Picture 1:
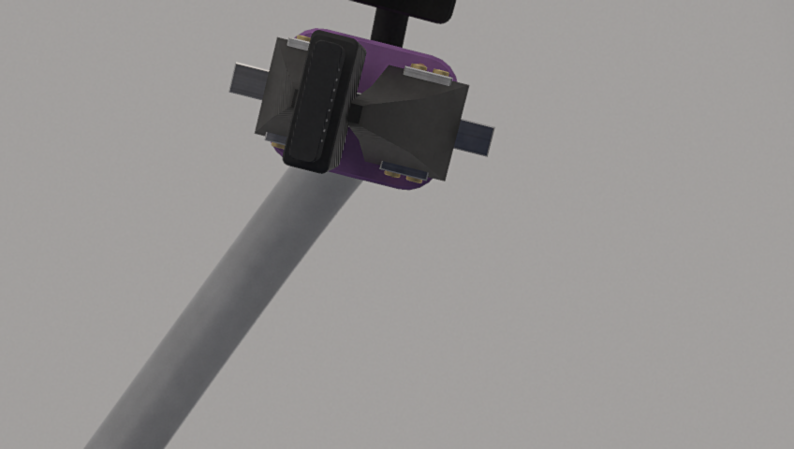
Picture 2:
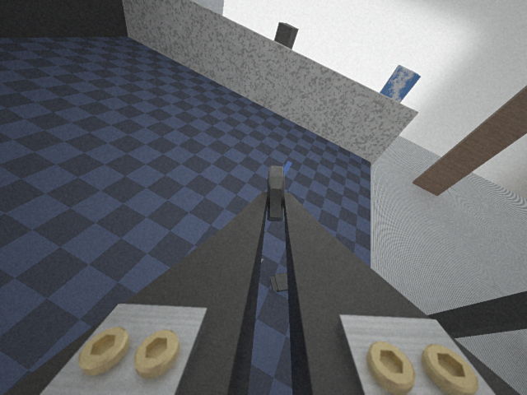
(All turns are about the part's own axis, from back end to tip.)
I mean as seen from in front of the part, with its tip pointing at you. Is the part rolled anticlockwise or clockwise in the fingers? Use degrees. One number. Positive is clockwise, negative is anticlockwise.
0
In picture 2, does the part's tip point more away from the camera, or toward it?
away
